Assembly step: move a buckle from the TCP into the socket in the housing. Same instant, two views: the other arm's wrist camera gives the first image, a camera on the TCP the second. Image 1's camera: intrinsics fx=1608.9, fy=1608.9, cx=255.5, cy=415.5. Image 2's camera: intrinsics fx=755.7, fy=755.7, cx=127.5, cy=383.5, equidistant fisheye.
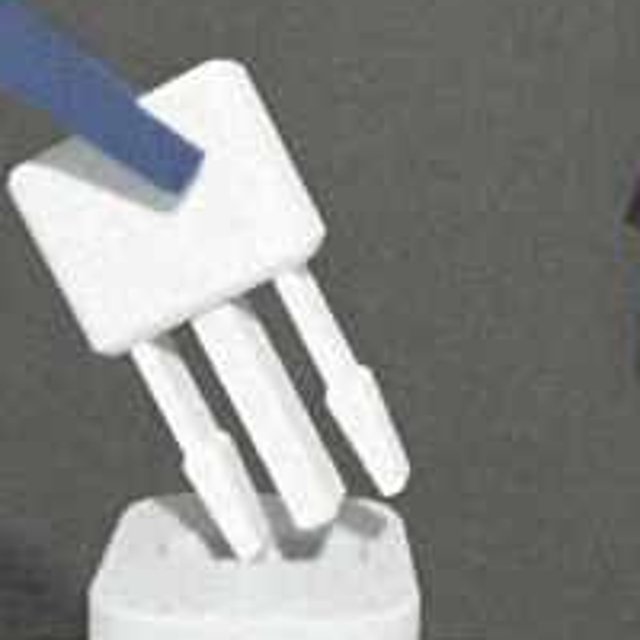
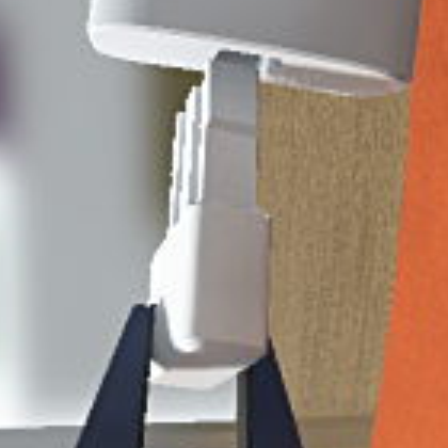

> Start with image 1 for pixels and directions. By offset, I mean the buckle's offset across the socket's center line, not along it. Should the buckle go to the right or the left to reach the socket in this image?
The left
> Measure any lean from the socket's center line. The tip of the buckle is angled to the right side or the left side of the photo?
It is angled to the right side.
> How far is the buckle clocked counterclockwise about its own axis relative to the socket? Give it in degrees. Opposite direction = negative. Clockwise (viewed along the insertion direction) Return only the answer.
-9.4
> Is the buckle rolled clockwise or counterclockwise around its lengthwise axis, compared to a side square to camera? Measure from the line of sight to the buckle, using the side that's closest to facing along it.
Clockwise
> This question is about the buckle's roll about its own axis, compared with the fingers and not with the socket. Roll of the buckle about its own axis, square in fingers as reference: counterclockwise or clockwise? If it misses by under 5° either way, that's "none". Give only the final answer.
Clockwise
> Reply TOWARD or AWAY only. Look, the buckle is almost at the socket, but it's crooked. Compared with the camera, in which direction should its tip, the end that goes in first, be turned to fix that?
AWAY
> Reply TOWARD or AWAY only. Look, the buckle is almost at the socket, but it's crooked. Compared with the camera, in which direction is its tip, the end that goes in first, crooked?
TOWARD
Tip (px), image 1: (326,513)
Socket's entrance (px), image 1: (264,548)
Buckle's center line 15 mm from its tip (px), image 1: (242,352)
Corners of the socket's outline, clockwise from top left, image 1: (164,534), (366,538), (369,562), (157,559)
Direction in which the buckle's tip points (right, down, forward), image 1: [0.46, 0.88, 0.13]
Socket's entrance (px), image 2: (243,64)
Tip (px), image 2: (215,94)
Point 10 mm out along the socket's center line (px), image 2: (231,144)
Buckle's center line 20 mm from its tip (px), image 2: (208,236)
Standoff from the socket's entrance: 4 mm
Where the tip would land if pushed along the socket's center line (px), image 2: (219,66)
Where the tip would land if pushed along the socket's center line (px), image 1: (325,557)
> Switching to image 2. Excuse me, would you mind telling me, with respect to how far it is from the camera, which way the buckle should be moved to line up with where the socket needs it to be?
Nearer the camera
